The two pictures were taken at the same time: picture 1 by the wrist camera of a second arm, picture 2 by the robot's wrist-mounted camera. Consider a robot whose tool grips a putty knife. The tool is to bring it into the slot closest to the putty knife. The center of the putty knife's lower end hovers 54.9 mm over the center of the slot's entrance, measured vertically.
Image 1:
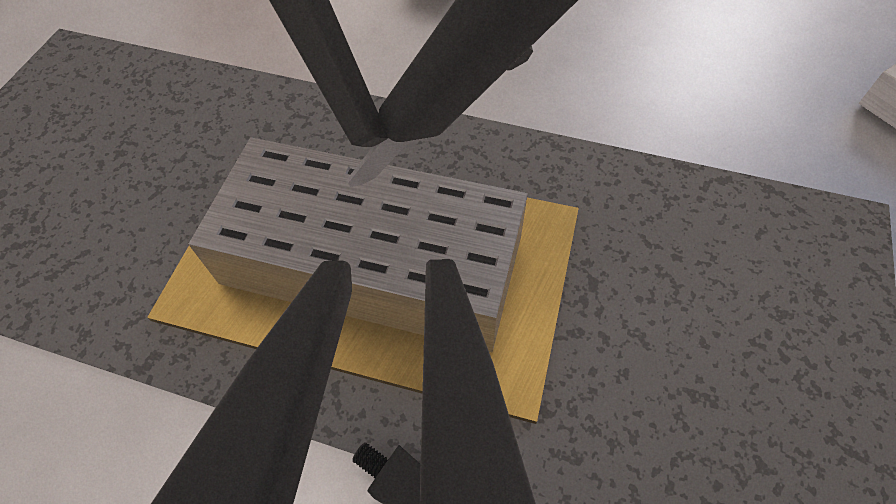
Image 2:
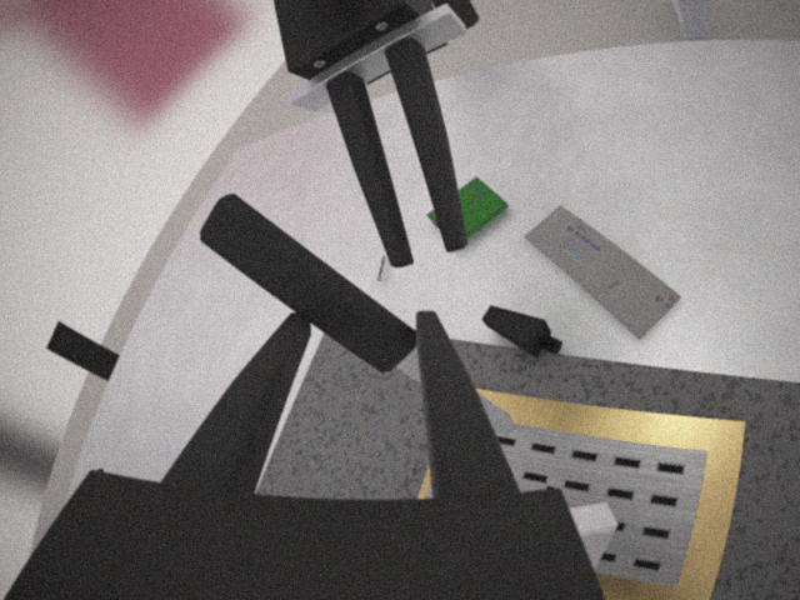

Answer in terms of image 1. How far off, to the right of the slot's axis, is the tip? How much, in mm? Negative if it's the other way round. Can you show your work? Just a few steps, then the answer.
Tip at (355, 185), slot at (372, 265)
Gap along the axis ≈ 54.9 mm
Pushed straight in, it lands at (374, 259)
Its miss has a component of 3.8 px to the right
Scale that way ≈ 2.25 px/mm
Offset = 3.8 / 2.25 = 1.7 mm
Answer: 1.7
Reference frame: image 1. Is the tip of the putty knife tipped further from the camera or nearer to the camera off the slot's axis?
further
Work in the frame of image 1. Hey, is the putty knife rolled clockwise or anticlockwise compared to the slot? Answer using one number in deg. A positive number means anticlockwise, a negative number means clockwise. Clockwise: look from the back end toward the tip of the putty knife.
38
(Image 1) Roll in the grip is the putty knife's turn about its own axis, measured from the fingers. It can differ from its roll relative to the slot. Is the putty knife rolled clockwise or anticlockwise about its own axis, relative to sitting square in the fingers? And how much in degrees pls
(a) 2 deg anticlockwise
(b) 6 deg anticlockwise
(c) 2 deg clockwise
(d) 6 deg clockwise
d
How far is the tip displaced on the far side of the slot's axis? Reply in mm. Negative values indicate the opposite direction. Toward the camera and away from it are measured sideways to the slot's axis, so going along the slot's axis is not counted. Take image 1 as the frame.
2.9
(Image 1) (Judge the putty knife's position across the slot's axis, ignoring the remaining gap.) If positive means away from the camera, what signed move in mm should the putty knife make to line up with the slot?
-2.9 mm
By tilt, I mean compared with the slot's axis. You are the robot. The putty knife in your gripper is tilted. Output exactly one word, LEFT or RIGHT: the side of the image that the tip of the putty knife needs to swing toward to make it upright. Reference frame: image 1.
RIGHT
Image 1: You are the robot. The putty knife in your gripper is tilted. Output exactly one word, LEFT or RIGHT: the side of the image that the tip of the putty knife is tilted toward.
LEFT
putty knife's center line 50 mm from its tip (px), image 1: (399, 134)
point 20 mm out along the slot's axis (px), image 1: (366, 242)
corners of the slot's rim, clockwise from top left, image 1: (360, 259), (387, 265), (384, 272), (357, 266)
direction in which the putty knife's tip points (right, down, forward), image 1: [-0.39, 0.21, 0.90]
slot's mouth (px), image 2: (542, 447)
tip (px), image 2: (512, 431)
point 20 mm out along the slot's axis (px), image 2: (534, 440)
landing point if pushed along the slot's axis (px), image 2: (541, 454)
